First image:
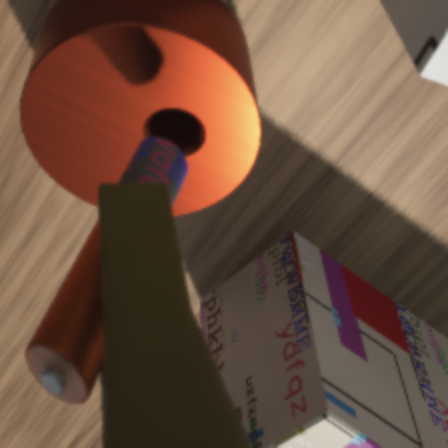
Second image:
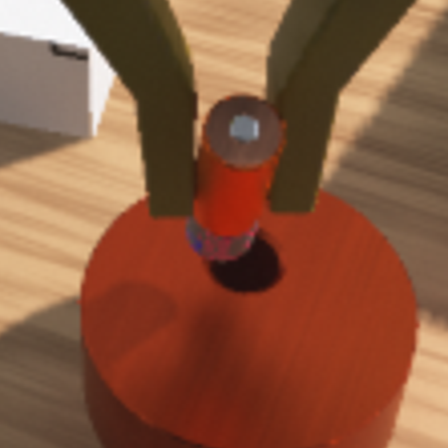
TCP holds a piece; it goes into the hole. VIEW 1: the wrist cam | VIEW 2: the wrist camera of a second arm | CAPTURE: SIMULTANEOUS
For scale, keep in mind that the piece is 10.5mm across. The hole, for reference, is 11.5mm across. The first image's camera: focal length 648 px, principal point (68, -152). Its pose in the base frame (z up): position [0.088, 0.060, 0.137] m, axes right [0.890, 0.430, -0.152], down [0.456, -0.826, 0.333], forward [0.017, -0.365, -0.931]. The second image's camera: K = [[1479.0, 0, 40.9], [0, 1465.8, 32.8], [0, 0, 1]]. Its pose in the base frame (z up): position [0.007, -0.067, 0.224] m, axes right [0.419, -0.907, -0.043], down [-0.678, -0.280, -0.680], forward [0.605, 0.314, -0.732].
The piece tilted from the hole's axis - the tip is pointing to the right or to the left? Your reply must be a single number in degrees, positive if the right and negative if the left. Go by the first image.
+19
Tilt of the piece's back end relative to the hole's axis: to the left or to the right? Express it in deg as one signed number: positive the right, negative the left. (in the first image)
-19
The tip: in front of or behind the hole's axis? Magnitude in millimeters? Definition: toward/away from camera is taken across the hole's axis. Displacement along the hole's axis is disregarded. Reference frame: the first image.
in front, 5 mm
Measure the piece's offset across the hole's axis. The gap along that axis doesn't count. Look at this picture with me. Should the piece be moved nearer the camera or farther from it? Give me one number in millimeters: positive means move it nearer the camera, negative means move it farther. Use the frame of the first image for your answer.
-5 mm
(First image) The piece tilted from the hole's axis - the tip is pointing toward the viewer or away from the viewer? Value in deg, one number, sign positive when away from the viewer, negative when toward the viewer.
+1
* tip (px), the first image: (163, 158)
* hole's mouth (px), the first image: (174, 133)
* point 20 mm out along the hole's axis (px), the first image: (174, 212)
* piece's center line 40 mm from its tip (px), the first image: (68, 348)
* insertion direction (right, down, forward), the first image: [0.15, -0.33, 0.93]
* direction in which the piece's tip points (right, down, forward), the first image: [0.47, -0.29, 0.84]
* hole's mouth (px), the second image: (244, 259)
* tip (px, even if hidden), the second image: (219, 228)
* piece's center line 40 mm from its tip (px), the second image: (241, 141)
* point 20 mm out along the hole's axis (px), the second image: (252, 184)
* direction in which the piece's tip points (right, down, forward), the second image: [0.04, 0.40, 0.91]
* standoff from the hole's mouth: 12 mm
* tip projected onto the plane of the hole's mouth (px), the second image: (216, 273)
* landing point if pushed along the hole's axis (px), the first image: (163, 114)
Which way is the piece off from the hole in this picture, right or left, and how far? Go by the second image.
Left, 4 mm
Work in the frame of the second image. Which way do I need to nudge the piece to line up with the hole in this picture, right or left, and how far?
Right, 4 mm
